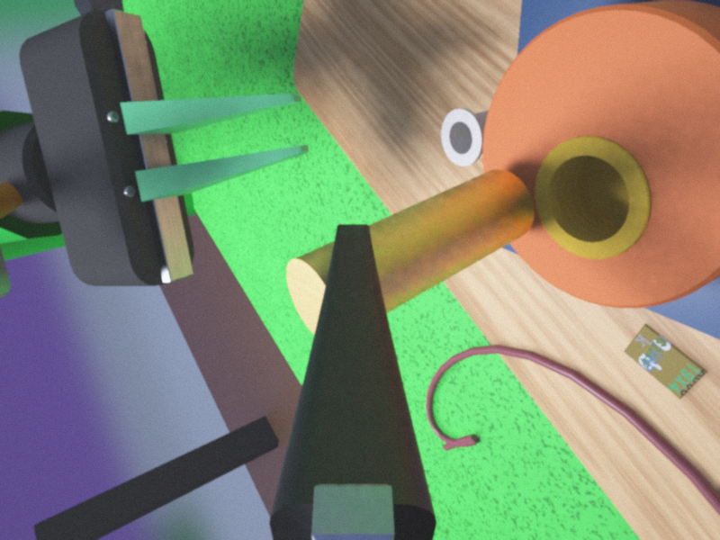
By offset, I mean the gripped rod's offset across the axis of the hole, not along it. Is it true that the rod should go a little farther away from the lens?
No
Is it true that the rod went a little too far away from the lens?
Yes
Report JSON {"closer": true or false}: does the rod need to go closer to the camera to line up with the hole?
{"closer": true}
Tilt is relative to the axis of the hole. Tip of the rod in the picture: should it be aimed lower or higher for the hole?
lower
